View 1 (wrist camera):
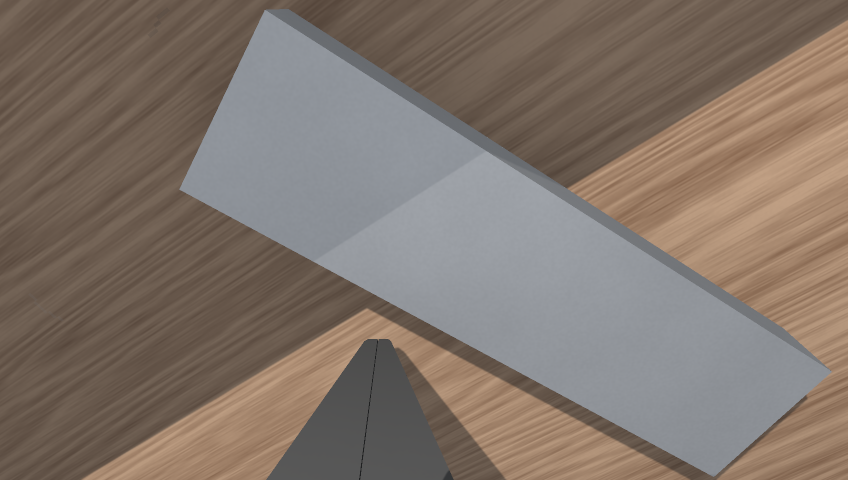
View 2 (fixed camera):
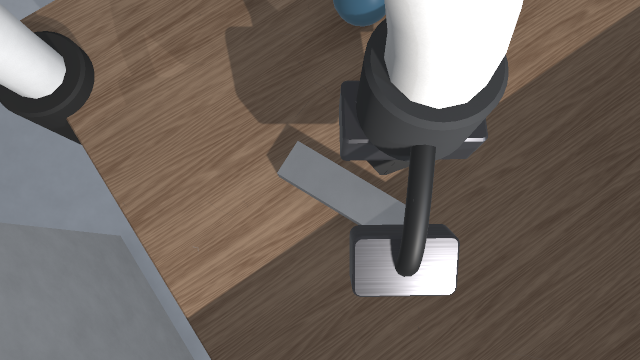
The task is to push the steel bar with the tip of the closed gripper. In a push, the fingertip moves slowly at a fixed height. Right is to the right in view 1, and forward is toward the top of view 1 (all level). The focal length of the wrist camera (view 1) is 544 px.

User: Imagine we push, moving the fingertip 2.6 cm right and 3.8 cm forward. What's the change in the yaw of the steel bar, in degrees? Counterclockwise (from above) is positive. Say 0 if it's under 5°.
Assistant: -24
